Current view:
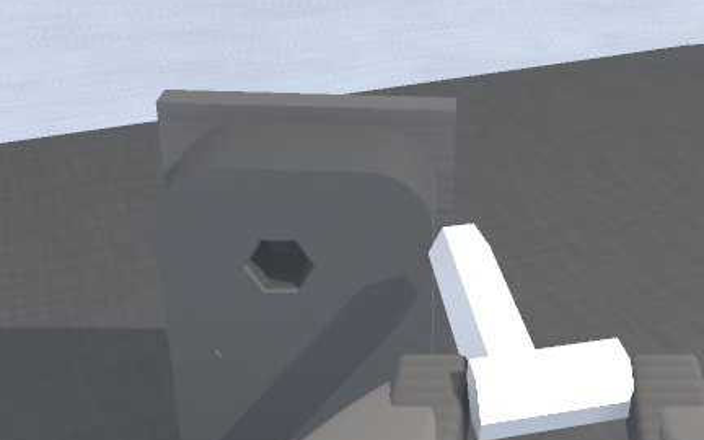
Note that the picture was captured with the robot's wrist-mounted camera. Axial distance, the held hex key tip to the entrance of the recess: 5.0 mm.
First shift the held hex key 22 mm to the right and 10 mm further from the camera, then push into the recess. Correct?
Not yet. That move goes the wrong way. Tilt the held hex key's rear end 9 degrees to the left and 6 degrees further from the camera, pivoting on its tip. Twist it 3 degrees clockwise, as seen from its rear end. Shift the held hex key 22 mm to the left and 10 mm further from the camera. Then push it straight in.

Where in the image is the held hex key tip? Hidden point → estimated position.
(458, 247)

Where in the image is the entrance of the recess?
(279, 266)

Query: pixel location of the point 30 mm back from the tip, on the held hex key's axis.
(509, 383)

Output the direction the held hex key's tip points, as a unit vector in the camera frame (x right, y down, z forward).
[-0.25, -0.35, 0.90]

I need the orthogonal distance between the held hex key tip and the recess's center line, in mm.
24 mm
